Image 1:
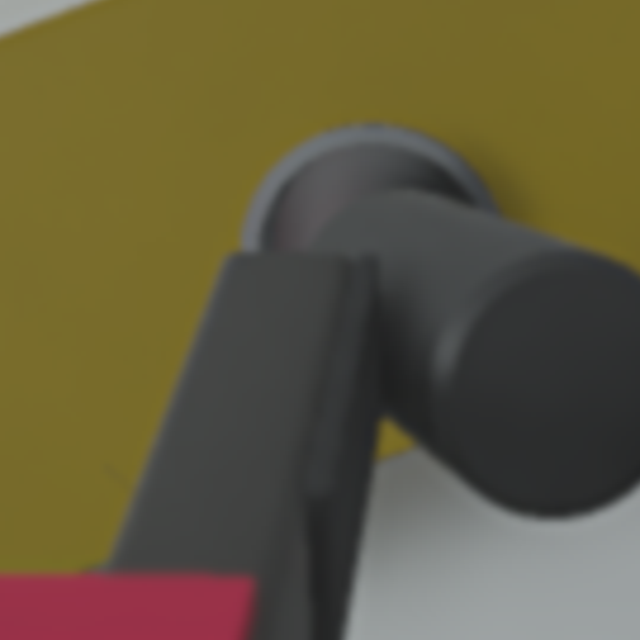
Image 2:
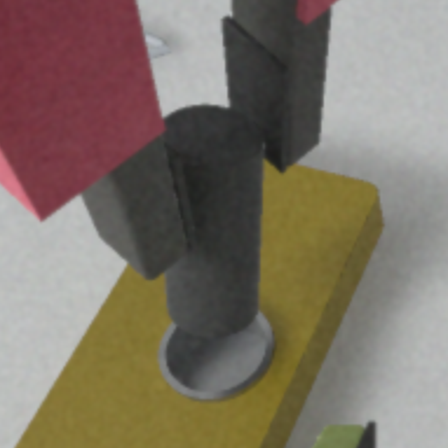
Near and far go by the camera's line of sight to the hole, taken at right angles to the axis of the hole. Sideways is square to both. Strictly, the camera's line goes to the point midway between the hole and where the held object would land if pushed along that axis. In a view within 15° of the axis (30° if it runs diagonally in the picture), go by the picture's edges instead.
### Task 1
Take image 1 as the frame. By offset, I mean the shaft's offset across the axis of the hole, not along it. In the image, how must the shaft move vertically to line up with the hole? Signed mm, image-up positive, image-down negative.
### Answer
+1.2 mm
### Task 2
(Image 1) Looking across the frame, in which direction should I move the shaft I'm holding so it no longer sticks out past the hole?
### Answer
To the left.
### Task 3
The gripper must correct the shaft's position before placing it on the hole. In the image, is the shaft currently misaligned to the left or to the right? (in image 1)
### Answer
To the right
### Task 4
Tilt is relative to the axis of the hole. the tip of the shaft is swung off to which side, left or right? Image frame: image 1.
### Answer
left
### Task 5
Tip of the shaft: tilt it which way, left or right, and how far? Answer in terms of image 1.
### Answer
18° to the right
